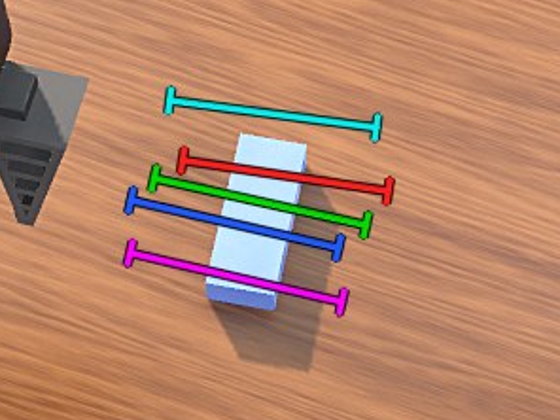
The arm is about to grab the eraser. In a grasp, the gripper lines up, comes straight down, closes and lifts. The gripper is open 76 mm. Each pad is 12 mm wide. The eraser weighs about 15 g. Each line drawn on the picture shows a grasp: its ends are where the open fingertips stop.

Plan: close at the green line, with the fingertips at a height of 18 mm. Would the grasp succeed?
No.
